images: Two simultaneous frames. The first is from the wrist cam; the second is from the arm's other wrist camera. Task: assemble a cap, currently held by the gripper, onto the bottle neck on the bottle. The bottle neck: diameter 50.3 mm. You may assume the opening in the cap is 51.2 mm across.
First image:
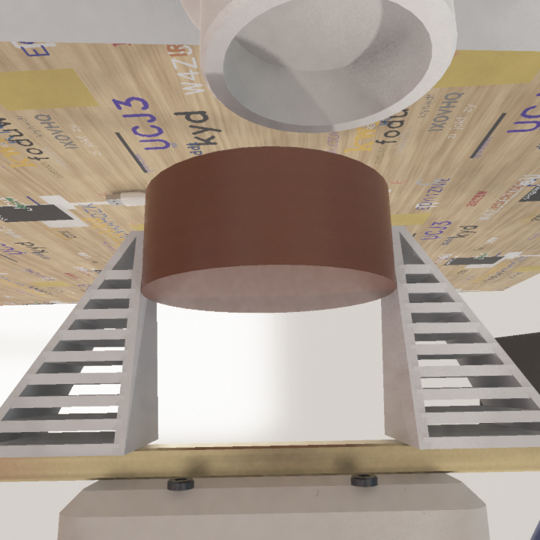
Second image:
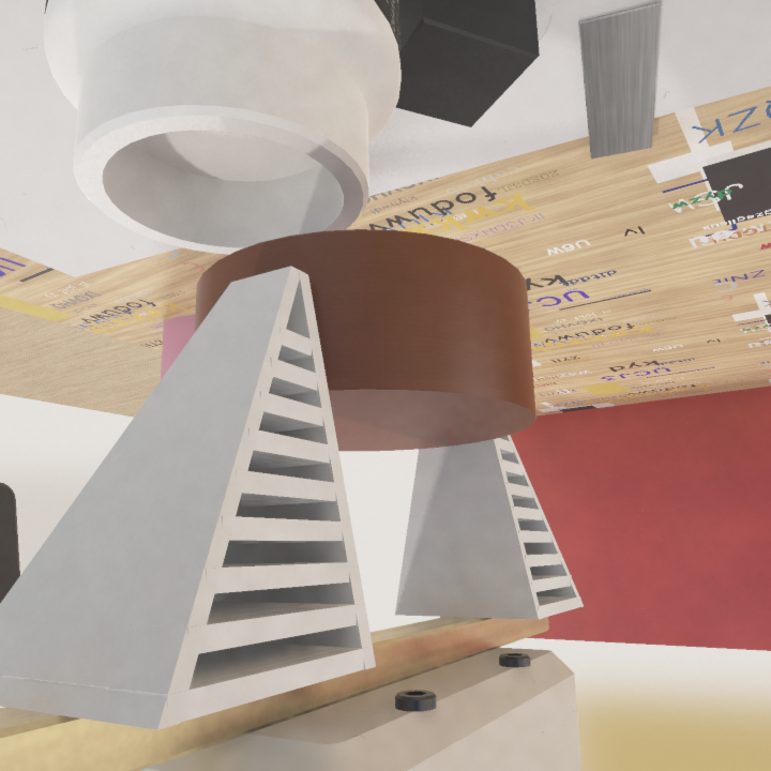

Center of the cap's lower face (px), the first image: (267, 202)
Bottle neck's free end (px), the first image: (325, 72)
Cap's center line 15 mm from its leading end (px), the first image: (268, 264)
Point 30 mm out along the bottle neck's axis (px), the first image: (332, 213)
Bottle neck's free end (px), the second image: (227, 198)
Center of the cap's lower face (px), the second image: (362, 301)
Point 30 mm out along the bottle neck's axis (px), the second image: (221, 362)
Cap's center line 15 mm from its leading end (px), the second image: (363, 386)
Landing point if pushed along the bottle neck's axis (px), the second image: (361, 197)
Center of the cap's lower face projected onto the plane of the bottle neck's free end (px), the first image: (265, 126)

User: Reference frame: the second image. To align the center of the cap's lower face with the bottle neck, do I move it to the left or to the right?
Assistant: Left

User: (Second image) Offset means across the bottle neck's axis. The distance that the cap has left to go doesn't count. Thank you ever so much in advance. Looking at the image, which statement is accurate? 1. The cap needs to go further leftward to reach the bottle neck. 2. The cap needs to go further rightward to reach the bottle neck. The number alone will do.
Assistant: 1

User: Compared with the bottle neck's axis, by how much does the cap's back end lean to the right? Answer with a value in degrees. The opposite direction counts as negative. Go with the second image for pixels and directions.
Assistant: 0.0

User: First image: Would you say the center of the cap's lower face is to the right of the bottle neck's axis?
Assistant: No
